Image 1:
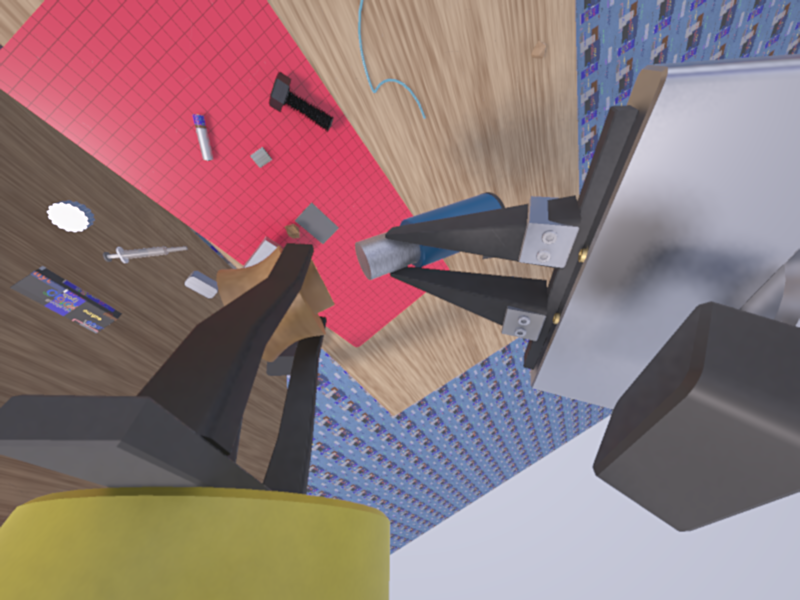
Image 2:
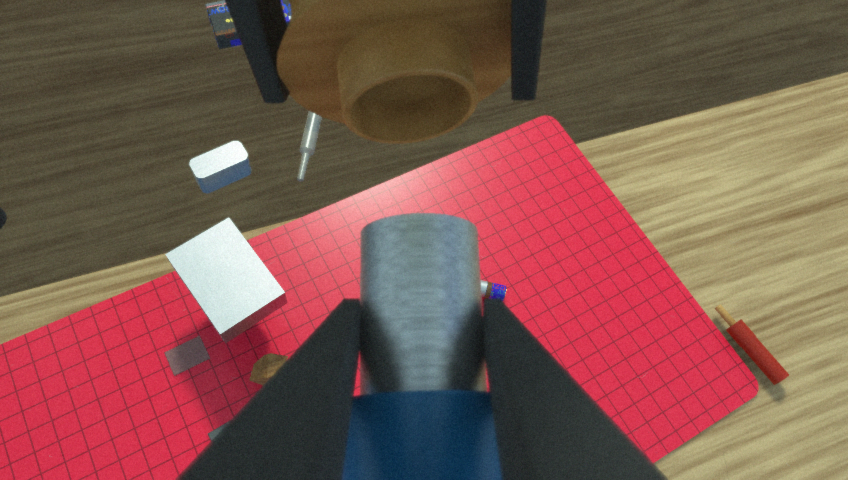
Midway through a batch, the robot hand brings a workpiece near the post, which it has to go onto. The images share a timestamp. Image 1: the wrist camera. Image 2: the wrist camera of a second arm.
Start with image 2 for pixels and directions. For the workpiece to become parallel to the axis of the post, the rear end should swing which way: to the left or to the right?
Right

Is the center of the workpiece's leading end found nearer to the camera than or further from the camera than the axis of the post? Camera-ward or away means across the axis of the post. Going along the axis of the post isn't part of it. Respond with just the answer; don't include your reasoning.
Nearer

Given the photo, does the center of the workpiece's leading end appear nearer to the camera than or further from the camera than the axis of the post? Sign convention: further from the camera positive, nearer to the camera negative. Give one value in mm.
-4

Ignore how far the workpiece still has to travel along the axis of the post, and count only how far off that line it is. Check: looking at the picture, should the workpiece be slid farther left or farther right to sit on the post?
Farther right

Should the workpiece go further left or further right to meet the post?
right

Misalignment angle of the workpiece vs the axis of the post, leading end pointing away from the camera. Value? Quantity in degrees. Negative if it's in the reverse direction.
-1.0

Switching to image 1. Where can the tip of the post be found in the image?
(363,261)

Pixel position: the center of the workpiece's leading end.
(323,281)

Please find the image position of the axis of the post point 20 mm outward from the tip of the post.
(327,274)

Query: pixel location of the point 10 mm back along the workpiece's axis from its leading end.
(304,290)

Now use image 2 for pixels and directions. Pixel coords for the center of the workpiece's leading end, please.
(410,110)

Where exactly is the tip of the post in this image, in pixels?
(419,233)

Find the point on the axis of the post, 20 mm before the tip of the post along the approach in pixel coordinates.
(416,136)

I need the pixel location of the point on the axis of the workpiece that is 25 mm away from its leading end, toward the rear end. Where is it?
(394,3)

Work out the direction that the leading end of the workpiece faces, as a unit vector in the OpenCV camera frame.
[0.14, 0.93, -0.34]

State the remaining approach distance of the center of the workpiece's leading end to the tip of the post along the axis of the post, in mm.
23 mm

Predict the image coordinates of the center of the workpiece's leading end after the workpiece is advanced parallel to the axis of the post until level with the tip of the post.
(413,227)

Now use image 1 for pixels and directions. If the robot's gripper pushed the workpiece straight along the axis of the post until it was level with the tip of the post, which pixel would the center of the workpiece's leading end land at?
(366,266)

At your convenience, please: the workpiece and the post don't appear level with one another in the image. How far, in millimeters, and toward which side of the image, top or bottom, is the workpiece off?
Toward the bottom, 3 mm

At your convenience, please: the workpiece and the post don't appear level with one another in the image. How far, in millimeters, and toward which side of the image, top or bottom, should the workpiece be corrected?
Toward the top, 3 mm

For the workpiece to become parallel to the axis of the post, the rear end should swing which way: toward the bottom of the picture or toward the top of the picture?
Up

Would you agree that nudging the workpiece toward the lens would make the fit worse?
Yes

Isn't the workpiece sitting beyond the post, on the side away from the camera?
No
